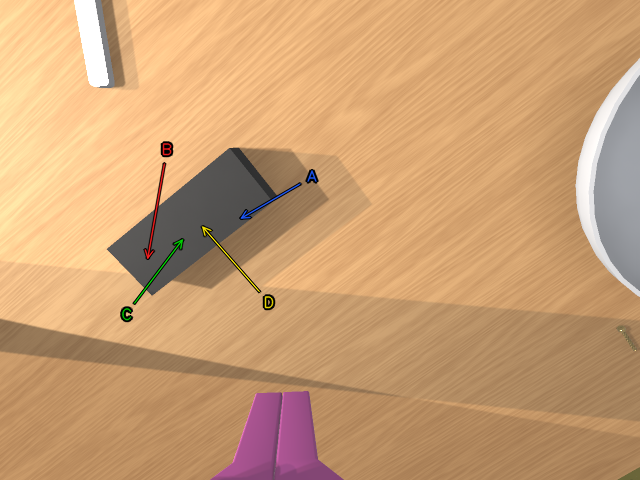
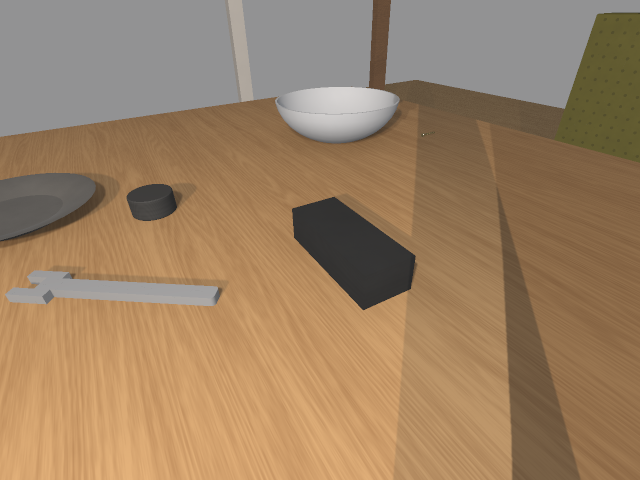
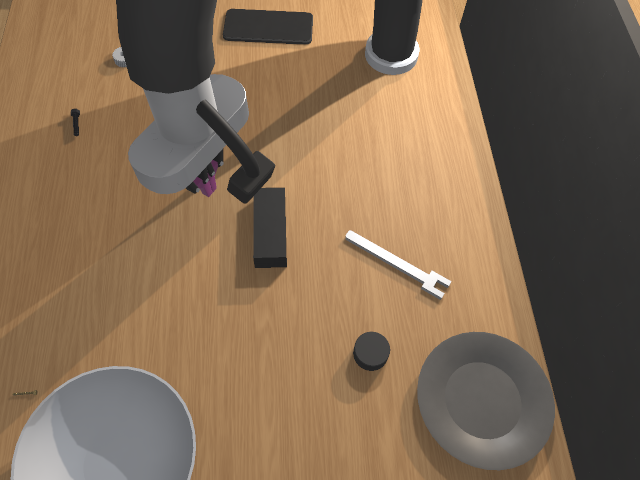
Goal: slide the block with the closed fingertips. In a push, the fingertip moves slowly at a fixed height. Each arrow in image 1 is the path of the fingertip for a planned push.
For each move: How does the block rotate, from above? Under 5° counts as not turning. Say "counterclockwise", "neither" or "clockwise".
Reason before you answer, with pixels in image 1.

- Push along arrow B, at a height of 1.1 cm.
Center of mass: (195, 221)
Path: (164, 163) to (147, 258)
Looking along the push, its line passes 3.0 cm right of the center of mass.
Pushing on the right turns it counterclockwise.
Answer: counterclockwise
